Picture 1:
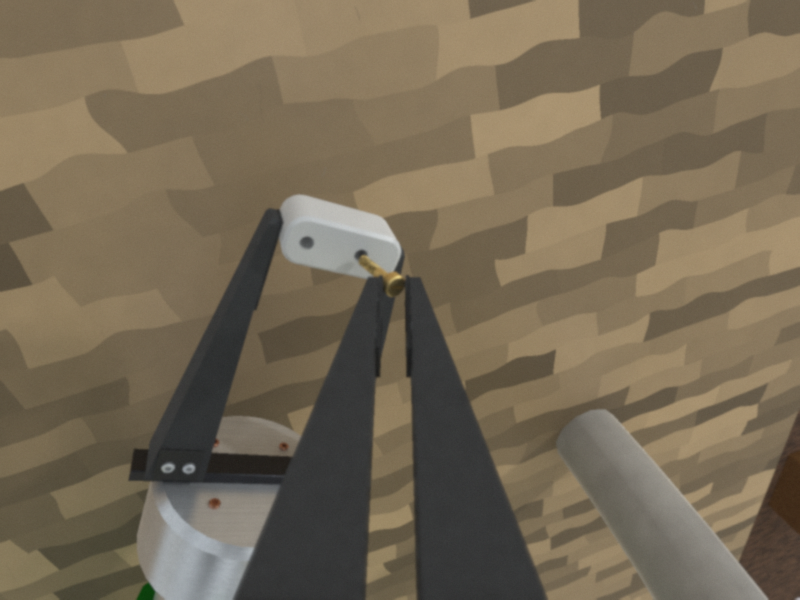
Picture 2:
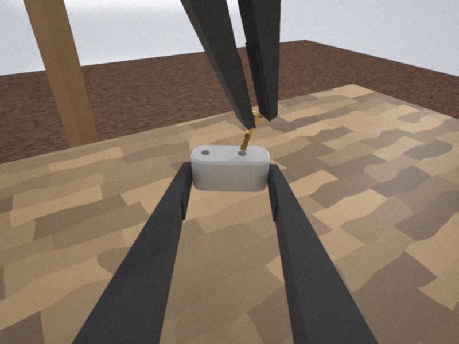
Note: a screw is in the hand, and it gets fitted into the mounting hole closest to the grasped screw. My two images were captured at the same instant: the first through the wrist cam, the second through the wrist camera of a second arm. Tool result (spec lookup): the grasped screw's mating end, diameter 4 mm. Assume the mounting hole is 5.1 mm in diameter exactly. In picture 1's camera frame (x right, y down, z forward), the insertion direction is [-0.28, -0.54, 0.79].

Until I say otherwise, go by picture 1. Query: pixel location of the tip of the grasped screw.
x=362, y=260

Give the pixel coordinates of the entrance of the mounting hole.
x=361, y=255

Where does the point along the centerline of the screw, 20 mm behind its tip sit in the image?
x=394, y=285

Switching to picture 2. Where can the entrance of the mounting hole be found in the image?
x=242, y=153

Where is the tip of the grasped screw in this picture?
x=242, y=149

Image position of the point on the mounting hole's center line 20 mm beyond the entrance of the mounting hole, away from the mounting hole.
x=243, y=120

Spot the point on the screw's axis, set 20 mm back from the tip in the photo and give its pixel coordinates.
x=255, y=115

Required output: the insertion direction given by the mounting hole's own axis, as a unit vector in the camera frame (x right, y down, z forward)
[-0.01, 0.81, 0.59]

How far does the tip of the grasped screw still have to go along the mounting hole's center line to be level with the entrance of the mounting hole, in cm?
0.27 cm

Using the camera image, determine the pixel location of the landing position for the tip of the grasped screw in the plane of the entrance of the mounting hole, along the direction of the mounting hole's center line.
x=242, y=153

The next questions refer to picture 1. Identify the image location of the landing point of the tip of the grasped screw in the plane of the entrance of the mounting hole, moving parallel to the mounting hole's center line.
x=361, y=256

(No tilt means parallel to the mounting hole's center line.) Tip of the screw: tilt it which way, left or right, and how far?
17° to the right

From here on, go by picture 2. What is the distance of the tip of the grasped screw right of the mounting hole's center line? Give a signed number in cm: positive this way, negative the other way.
0.02
